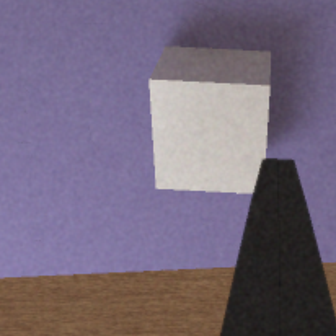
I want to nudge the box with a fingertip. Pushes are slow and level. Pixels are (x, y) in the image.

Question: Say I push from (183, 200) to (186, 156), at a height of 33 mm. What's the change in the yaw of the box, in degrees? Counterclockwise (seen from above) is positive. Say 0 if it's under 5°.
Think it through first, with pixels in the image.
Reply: In the image, it goes mostly up.
The center of mass is at (213, 119). Projected to the push's height, it's at (211, 131).
The push's line passes left of the center of mass.
Pushing up, left of the center of mass, turns it clockwise.
Answer: -7
